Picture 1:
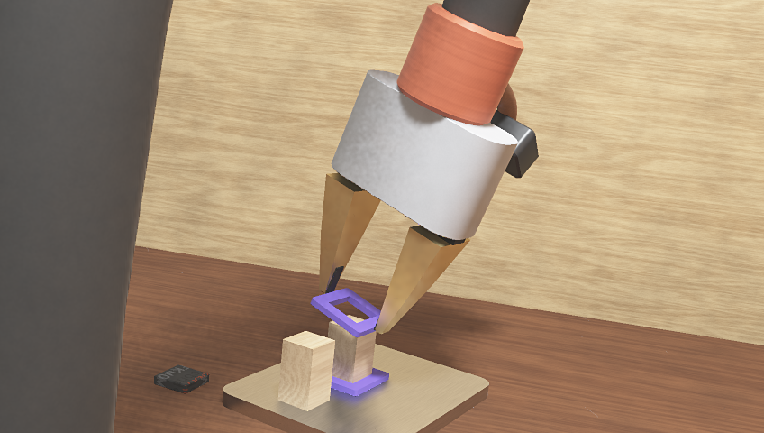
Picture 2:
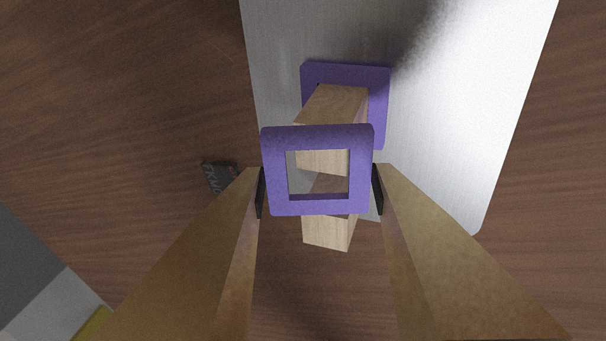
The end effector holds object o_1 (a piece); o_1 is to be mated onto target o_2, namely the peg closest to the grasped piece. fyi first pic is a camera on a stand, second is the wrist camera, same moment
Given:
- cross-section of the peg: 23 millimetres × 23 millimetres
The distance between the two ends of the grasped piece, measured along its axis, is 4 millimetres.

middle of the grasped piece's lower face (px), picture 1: [350, 314]
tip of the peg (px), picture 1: [353, 322]
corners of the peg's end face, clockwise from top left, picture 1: [329, 322], [348, 314], [377, 323], [357, 331]
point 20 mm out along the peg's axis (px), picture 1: [356, 294]
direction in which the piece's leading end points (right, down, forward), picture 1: [-0.37, 0.87, 0.33]
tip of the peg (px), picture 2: [321, 150]
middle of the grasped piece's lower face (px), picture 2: [317, 169]
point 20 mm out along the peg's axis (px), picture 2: [305, 180]
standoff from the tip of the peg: 7.0 mm
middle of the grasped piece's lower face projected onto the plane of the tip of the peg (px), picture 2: [322, 159]
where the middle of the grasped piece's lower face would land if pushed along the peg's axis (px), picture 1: [349, 324]
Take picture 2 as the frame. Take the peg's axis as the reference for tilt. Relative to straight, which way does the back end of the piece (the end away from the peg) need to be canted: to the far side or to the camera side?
Far side
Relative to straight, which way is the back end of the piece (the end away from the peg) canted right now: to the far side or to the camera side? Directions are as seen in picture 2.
Camera side
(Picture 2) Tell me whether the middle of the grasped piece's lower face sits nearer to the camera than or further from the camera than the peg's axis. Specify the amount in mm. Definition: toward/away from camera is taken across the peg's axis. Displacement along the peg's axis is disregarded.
further, 4.1 mm
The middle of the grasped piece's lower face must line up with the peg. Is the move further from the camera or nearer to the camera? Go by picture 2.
nearer
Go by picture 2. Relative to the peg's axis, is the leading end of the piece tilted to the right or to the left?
left
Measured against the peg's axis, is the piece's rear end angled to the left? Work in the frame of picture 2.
no
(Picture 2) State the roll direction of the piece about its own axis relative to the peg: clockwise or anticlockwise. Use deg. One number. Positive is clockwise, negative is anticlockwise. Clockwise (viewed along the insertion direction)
0
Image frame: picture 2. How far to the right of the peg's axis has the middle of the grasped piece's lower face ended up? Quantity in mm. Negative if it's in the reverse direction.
2.3
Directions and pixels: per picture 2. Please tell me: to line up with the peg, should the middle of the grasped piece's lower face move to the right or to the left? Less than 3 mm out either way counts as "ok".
ok
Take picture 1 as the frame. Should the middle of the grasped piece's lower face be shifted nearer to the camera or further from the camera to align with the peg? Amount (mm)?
further, 4.3 mm
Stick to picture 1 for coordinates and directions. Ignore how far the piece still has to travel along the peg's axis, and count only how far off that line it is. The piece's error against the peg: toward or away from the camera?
Toward
